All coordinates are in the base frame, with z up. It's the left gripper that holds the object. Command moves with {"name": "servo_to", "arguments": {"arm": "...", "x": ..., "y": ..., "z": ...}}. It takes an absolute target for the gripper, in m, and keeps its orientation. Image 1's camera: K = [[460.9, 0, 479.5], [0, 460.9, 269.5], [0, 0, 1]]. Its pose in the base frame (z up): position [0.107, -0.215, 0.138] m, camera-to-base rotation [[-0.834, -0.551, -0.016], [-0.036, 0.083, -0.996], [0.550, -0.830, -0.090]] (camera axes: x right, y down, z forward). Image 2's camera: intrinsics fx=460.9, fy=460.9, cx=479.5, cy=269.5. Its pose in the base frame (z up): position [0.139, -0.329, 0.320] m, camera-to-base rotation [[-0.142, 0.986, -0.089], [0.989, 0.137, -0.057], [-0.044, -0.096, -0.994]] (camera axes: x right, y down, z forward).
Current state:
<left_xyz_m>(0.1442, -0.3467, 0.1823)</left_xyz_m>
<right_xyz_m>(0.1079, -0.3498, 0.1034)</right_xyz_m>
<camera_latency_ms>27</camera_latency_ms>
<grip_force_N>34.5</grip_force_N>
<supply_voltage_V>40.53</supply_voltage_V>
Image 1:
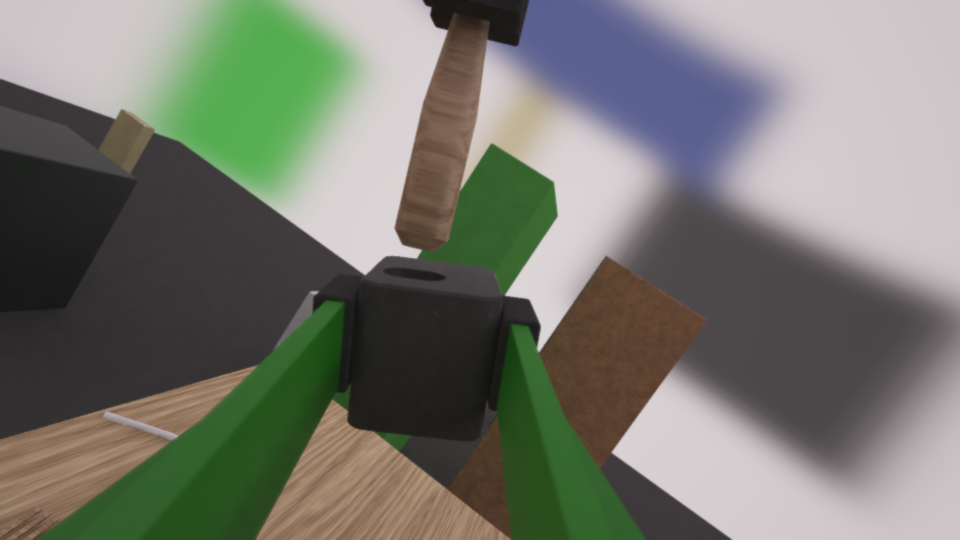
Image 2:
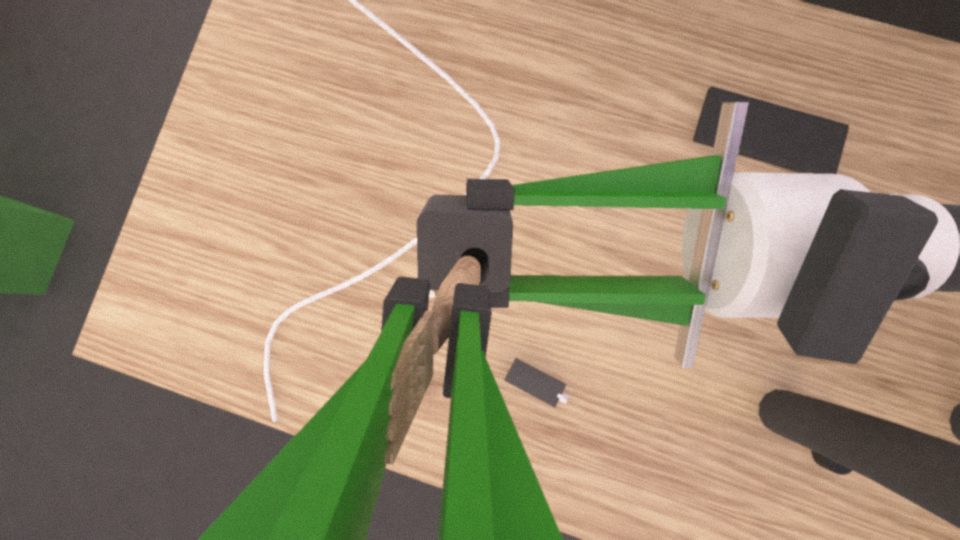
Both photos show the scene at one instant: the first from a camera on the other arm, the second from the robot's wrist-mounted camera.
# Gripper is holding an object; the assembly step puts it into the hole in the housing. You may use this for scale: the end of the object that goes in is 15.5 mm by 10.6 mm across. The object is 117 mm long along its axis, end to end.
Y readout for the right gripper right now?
-0.3498 m
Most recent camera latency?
27 ms
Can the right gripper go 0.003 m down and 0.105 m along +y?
{"name": "servo_to", "arguments": {"arm": "right", "x": 0.1079, "y": -0.2448, "z": 0.1004}}
